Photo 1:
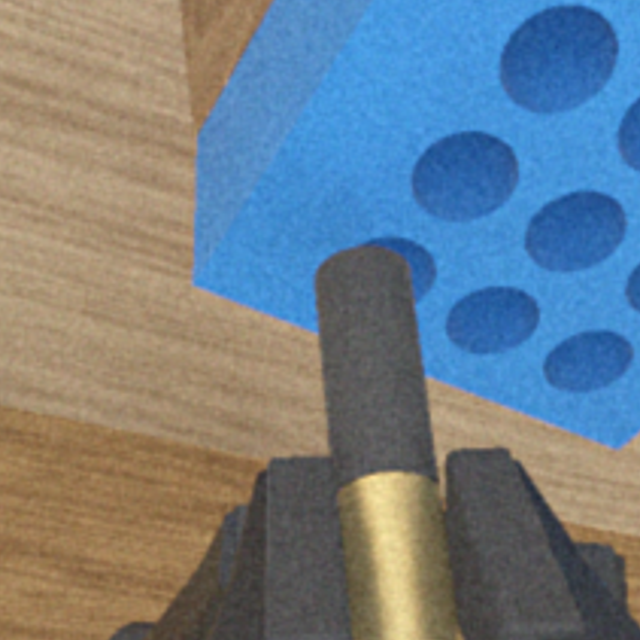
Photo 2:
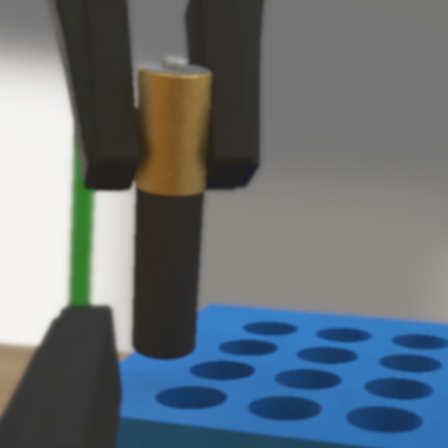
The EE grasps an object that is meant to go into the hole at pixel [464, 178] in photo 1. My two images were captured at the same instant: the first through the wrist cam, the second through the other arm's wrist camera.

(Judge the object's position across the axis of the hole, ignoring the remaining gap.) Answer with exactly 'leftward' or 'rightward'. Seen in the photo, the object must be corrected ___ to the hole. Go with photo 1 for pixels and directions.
rightward
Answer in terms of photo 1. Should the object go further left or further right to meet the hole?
right
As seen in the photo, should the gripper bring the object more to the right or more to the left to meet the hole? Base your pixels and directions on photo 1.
It should bring it more to the right.
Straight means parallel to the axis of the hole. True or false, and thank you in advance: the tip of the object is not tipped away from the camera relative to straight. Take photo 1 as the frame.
True
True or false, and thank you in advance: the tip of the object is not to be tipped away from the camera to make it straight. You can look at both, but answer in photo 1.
False
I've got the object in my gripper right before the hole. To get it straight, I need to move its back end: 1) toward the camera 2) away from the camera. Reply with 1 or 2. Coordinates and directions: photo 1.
1
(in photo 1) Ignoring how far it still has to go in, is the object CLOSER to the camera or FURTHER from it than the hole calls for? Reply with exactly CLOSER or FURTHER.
FURTHER
